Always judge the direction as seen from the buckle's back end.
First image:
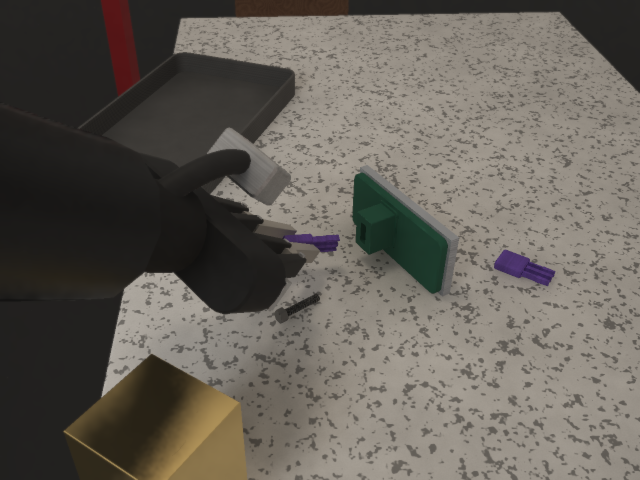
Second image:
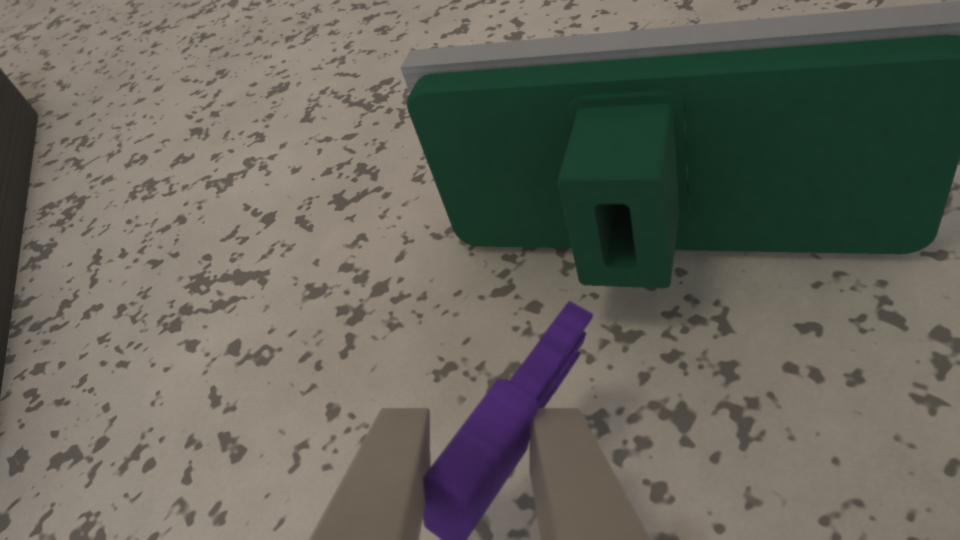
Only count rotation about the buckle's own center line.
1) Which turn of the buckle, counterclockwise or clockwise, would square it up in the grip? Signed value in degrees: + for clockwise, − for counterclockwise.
-4
